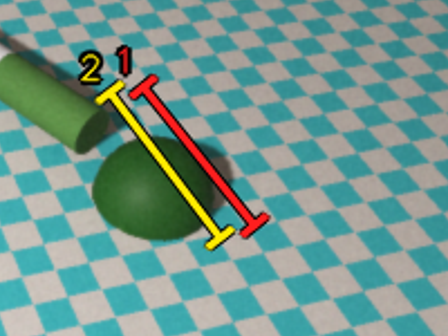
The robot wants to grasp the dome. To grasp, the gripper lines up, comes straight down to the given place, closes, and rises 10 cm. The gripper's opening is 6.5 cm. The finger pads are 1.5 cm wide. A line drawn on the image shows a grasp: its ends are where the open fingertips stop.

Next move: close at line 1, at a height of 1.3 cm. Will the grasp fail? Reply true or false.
true
